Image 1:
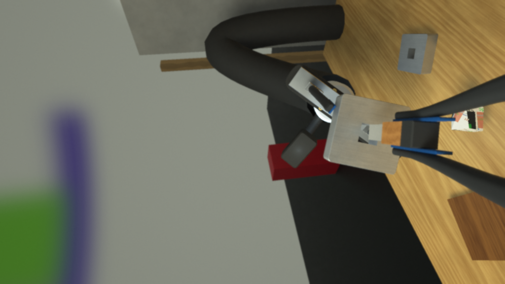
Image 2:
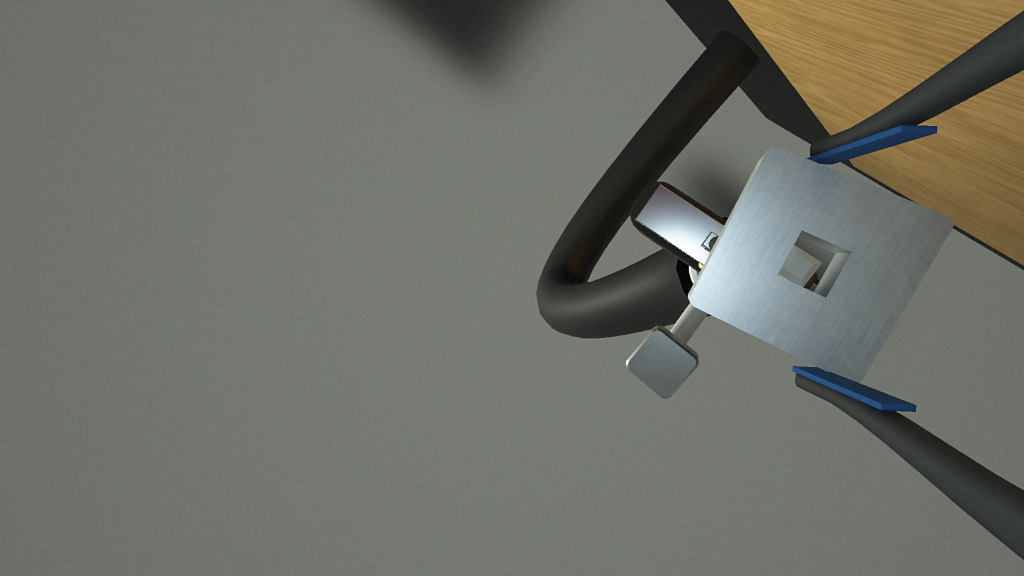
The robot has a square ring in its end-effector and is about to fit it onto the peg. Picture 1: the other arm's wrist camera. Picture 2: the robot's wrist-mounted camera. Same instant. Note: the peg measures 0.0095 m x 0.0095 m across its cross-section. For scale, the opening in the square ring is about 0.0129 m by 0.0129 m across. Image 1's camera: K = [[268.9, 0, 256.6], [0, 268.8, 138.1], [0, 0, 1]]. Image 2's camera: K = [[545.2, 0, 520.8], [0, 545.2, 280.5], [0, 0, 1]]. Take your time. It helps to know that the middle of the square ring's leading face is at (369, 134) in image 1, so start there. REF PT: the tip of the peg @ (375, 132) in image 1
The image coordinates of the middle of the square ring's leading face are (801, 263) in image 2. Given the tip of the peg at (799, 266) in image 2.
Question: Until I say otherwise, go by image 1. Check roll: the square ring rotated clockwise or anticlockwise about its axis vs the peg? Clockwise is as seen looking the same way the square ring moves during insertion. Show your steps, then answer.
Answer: Across its leading end, its midline runs from (361, 168) to (377, 99)
Matched to the peg, that would run from (366, 168) to (372, 99)
So it's rolled about 9° anticlockwise
Answer: Anticlockwise
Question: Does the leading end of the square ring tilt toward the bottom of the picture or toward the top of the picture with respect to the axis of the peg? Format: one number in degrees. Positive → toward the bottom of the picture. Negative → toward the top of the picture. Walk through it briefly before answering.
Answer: Leading end at (369, 134)
10 mm back along its center line: (363, 133)
If it were straight, that would be at (363, 133)
The difference has a component of 0.1 px toward the top of the picture
At about 1.42 px/mm, that's 0.1 / 1.42 = 0.1 mm
Its rear end leans asin(0.1 / 10) = 1° that way, so its leading end points toward the bottom of the picture
Answer: +1
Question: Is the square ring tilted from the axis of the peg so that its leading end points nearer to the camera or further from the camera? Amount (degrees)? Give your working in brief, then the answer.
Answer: Leading end at (369, 134)
10 mm back along its center line: (363, 133)
If it were straight, that would be at (363, 133)
The difference has a component of 0.0 px nearer to the camera
At about 1.43 px/mm, that's 0.0 / 1.43 = 0.0 mm
Its rear end leans asin(0.0 / 10) = 0° that way
Answer: 0°
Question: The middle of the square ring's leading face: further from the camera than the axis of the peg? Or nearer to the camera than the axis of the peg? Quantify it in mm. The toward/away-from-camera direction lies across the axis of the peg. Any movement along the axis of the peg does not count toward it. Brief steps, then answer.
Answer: Leading end at (369, 134), peg at (375, 132)
Gap along the axis ≈ 8.4 mm
Pushed straight on, it lands at (374, 134)
Its miss has a component of 0.2 px nearer to the camera
Scale that way ≈ 1.58 px/mm
Offset = 0.2 / 1.58 = 0.1 mm
Answer: 0.1 mm nearer
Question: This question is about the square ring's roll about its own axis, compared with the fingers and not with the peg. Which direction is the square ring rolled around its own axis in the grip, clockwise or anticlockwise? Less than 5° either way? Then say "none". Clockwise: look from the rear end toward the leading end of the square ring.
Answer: Clockwise
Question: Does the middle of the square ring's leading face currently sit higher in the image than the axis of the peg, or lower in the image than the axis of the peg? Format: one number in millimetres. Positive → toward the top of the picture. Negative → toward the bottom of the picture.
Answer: -1.5
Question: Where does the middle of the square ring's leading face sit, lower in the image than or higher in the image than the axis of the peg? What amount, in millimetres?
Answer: 1.5 mm lower
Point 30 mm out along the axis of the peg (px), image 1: (357, 131)
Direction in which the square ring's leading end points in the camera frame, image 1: [-0.01, 0.05, -1.00]
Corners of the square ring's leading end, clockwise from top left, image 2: (761, 154), (930, 224), (841, 376), (685, 299)
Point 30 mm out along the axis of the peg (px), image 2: (827, 266)
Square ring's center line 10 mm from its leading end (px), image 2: (810, 263)
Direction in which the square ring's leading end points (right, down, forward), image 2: [0.26, -0.03, 0.97]
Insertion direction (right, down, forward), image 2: [0.27, -0.02, 0.96]
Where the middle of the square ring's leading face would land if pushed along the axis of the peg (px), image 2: (794, 264)
